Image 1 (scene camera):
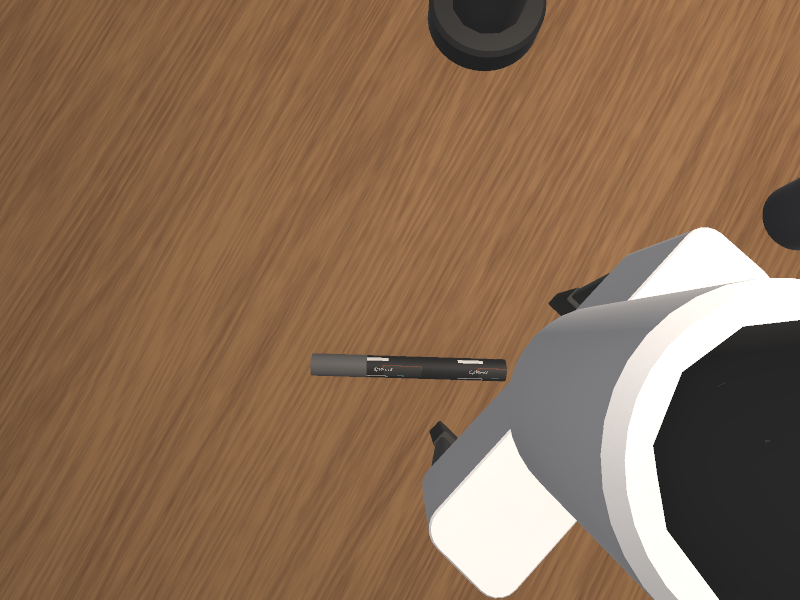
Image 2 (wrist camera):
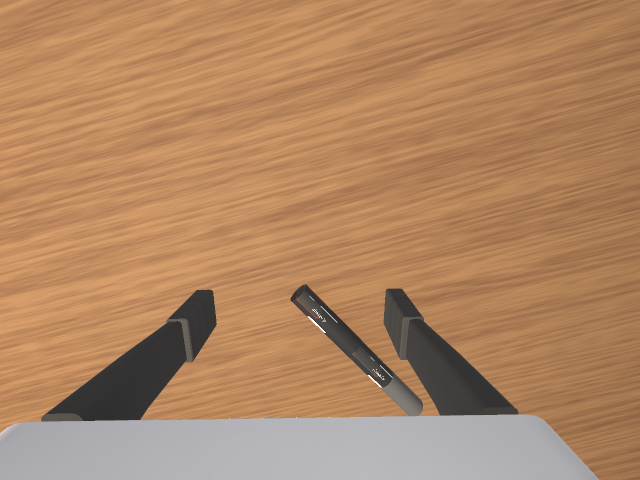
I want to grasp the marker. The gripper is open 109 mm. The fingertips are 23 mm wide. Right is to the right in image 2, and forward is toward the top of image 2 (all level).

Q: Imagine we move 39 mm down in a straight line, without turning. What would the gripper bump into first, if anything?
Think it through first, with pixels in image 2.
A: Path of the gripper's tip: (300, 307) to (303, 282)
Height above the table: 28 mm to -11 mm
After 29 mm, a finger hits the table at (376, 273).
Answer: The table
